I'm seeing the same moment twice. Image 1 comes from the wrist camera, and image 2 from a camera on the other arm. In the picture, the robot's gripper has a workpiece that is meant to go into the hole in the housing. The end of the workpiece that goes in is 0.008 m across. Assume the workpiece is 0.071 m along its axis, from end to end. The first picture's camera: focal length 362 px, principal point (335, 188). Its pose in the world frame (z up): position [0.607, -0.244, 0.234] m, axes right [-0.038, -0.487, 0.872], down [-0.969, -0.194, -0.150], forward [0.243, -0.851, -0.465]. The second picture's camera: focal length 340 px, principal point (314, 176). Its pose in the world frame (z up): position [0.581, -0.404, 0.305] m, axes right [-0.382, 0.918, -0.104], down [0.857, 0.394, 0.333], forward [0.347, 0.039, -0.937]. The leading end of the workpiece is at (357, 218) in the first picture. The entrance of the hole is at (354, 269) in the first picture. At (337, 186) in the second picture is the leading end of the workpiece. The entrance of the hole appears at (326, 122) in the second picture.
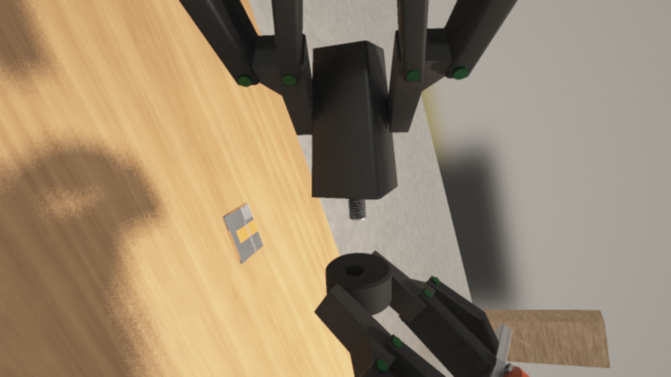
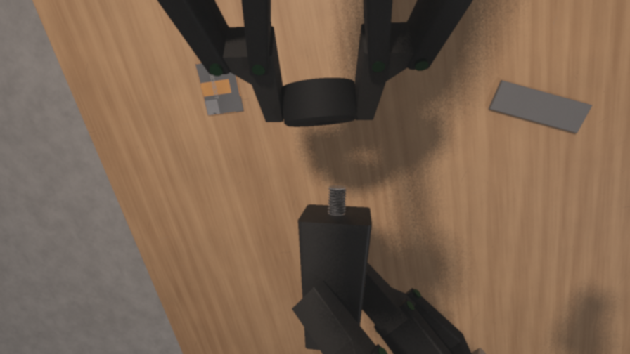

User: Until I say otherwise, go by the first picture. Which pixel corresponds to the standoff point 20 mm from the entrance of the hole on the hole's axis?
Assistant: (353, 231)
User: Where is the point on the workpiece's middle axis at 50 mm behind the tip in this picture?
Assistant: (351, 101)
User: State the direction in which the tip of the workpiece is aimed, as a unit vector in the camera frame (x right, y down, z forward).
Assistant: [0.06, 0.98, 0.18]
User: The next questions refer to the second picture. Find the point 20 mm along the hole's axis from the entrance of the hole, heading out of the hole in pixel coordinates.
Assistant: (330, 168)
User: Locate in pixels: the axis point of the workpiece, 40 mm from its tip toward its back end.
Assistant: (334, 273)
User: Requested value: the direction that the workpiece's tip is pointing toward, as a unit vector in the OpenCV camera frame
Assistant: [0.02, -0.99, -0.16]
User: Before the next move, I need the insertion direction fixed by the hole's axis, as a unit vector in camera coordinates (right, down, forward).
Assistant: [-0.09, -0.99, -0.07]
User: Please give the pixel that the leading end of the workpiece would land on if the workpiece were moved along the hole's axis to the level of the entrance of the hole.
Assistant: (332, 121)
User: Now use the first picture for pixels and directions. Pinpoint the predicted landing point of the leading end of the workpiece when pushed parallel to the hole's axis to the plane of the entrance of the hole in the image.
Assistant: (359, 274)
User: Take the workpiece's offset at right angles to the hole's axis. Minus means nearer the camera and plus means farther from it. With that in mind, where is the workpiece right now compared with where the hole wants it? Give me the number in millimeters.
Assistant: -3.8 mm
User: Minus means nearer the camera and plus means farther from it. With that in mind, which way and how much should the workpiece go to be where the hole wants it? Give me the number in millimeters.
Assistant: +3.8 mm
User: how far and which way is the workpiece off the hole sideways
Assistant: 2.1 mm right
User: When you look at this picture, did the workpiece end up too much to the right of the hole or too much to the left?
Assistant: right
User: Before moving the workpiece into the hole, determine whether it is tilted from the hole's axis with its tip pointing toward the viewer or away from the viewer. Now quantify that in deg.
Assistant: toward, 8°
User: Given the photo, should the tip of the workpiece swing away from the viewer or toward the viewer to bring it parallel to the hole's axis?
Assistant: away
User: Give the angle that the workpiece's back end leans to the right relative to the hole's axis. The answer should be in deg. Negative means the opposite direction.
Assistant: -1
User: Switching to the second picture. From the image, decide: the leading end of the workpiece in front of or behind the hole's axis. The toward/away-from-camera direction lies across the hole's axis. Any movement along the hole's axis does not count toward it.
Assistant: in front
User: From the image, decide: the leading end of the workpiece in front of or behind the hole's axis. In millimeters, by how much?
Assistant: in front, 3.5 mm
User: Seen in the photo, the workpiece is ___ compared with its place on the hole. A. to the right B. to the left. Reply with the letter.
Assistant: A
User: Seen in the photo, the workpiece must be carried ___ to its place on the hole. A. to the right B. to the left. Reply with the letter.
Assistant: B
